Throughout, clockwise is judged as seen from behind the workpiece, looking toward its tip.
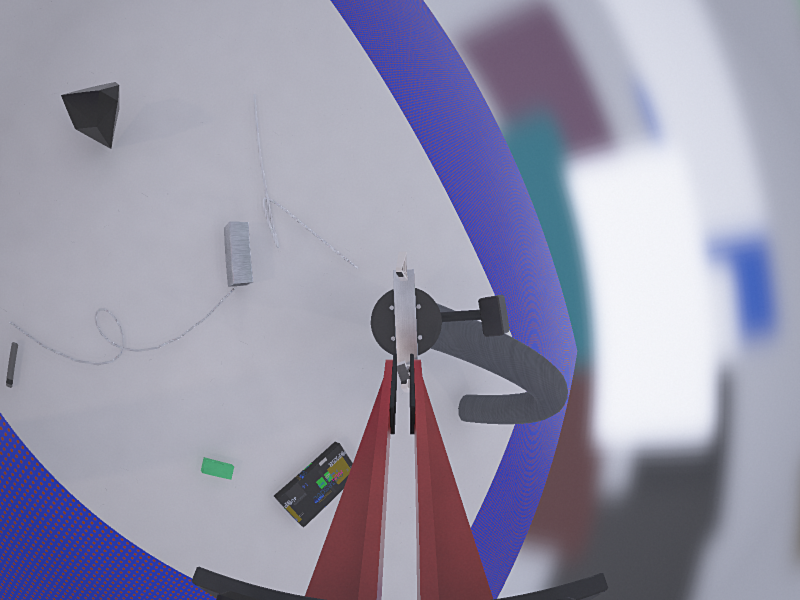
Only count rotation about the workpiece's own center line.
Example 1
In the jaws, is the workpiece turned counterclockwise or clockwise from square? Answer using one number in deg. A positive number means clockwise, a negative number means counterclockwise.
-20
